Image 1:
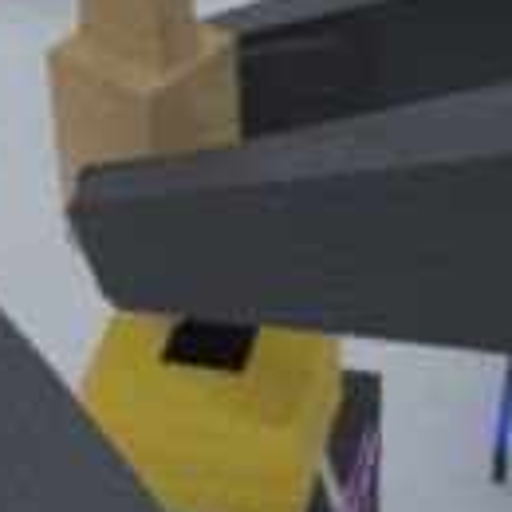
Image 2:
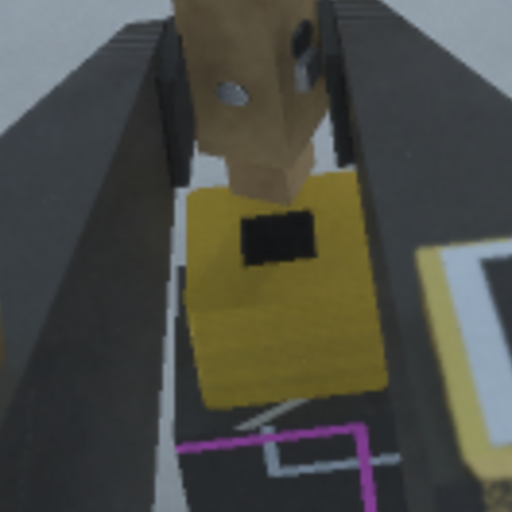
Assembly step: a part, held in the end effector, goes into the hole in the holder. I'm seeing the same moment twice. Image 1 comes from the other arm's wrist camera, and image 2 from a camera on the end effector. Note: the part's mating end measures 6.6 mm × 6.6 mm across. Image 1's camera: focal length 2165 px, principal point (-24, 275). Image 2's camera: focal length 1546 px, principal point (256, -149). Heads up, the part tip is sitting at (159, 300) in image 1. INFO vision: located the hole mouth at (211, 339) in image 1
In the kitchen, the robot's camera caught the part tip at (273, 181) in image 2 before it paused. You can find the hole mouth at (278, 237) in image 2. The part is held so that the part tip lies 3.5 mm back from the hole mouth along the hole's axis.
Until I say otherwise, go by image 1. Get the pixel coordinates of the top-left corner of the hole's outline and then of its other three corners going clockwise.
(181, 307), (262, 318), (242, 373), (159, 361)

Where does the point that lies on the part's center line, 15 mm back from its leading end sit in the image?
(148, 157)

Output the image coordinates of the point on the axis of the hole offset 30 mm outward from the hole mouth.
(194, 44)

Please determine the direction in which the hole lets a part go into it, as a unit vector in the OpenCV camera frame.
[0.11, 0.77, 0.63]

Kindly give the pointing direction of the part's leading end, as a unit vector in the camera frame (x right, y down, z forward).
[0.11, 0.77, 0.63]

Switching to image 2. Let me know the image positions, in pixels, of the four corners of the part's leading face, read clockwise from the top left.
(257, 156), (316, 166), (291, 207), (230, 196)

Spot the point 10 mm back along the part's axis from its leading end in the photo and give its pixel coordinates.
(261, 98)

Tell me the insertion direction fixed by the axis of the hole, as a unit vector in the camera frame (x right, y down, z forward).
[0.12, 0.89, 0.43]

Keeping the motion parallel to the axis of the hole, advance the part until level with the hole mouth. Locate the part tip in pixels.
(278, 208)

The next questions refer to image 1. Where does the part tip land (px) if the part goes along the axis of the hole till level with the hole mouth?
(162, 331)

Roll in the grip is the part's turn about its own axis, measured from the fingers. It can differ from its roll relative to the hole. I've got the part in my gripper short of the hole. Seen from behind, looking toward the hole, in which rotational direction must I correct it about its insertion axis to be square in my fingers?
Counter-clockwise

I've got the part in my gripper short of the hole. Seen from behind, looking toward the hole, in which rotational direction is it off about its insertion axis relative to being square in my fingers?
Clockwise

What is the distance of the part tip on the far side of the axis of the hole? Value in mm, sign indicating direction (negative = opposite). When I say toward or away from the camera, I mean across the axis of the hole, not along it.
1.5

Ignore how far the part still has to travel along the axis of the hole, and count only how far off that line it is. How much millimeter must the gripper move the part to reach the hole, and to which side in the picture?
4.1 mm to the right

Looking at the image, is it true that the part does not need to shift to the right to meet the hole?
No

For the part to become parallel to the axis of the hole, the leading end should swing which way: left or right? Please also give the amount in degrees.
0 degrees

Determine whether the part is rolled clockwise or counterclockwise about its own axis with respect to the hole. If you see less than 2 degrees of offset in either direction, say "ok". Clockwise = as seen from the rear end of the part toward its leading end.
clockwise

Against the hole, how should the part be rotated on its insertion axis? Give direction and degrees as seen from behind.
Anticlockwise 26°
